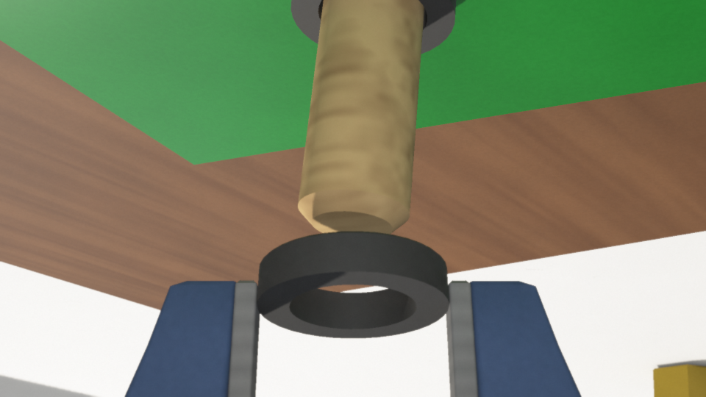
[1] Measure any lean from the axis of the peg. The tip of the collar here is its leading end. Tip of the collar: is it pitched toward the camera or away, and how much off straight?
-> Away, 5°
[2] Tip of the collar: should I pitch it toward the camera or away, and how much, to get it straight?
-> Toward, 5°
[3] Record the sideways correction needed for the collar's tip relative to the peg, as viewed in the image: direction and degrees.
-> Right, 5°
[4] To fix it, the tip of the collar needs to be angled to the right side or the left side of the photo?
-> It needs to be angled to the right side.
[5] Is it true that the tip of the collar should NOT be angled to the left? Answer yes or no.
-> yes
